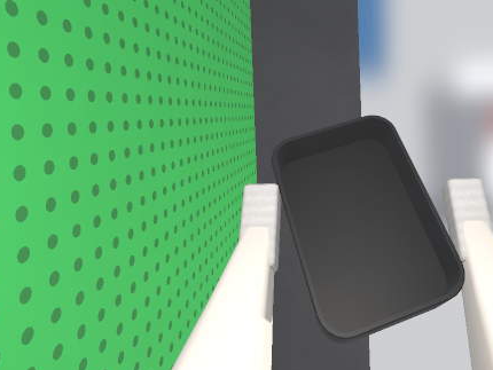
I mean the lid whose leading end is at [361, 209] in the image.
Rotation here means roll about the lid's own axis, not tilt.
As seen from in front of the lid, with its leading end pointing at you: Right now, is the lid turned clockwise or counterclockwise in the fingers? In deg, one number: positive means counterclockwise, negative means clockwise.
18

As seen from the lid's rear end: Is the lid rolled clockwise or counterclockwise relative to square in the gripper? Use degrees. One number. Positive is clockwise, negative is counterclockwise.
18

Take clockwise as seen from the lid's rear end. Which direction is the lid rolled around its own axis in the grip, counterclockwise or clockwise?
clockwise
